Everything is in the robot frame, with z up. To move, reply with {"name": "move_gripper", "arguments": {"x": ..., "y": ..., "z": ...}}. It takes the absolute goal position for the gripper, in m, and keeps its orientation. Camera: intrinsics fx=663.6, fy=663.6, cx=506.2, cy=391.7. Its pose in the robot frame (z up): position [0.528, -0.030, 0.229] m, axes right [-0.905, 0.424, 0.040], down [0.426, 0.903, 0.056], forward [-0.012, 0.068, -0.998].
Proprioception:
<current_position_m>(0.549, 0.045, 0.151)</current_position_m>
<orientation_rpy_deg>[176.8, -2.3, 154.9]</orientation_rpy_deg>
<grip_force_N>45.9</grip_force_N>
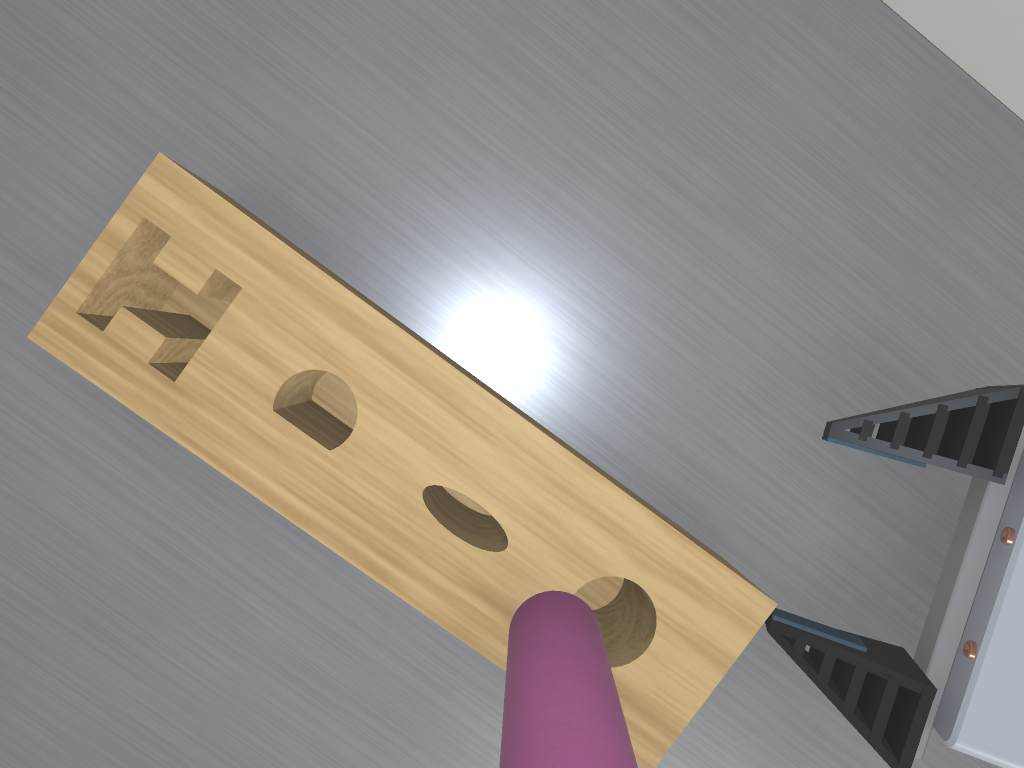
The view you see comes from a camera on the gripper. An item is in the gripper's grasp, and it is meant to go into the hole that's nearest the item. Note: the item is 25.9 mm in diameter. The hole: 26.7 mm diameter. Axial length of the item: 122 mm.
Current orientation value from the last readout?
[176.8, -2.3, 154.9]

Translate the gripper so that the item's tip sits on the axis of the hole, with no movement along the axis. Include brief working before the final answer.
Now at (0.549, 0.045, 0.151)
Move by (-0.016, 0.004, 0.000)
x: 0.549 - 0.016 = 0.533
y: 0.045 + 0.004 = 0.049
z: 0.151 + 0.000 = 0.151
Answer: {"name": "move_gripper", "arguments": {"x": 0.533, "y": 0.049, "z": 0.151}}
